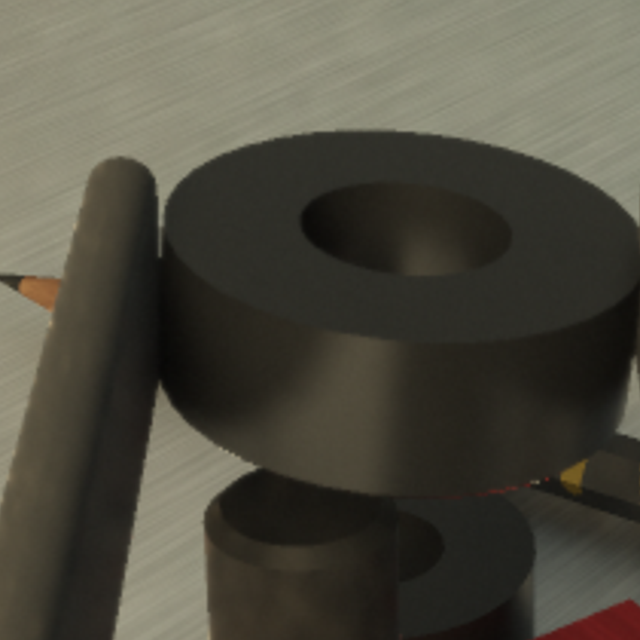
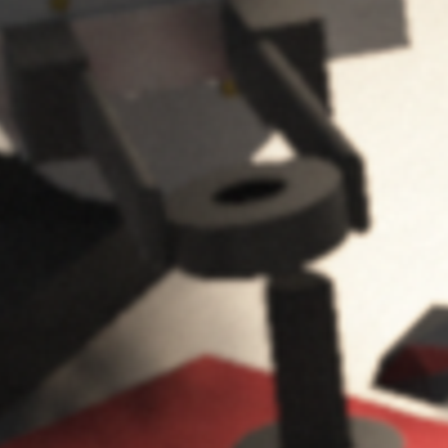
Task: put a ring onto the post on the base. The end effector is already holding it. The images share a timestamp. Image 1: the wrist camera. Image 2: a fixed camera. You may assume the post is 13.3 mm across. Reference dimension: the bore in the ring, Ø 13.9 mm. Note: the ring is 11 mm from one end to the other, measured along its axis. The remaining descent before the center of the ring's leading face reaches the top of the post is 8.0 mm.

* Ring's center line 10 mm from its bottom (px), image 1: (404, 241)
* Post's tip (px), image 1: (300, 502)
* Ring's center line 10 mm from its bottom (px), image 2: (251, 196)
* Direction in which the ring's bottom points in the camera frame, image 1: [-0.08, 0.89, 0.45]
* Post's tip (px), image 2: (298, 279)
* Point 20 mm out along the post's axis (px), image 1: (292, 233)
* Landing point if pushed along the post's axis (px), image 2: (266, 290)
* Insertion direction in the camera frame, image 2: [0.17, 0.95, 0.28]
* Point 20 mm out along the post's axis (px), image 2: (286, 174)
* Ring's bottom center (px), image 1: (392, 375)
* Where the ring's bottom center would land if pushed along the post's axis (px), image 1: (393, 478)

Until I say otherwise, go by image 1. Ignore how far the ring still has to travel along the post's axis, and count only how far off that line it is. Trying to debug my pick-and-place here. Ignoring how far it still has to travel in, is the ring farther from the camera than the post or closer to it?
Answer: Farther

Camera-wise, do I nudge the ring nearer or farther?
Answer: nearer
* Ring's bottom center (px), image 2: (261, 248)

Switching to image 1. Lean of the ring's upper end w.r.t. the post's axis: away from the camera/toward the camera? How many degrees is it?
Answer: Toward, 0.3 degrees

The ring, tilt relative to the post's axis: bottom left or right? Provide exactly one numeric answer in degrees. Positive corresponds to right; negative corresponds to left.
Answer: -5.1

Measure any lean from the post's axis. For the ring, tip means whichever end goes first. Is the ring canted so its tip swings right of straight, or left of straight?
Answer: Left

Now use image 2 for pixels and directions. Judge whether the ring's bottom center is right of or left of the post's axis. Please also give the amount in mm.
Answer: Left, 6 mm

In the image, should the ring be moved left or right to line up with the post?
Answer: Right
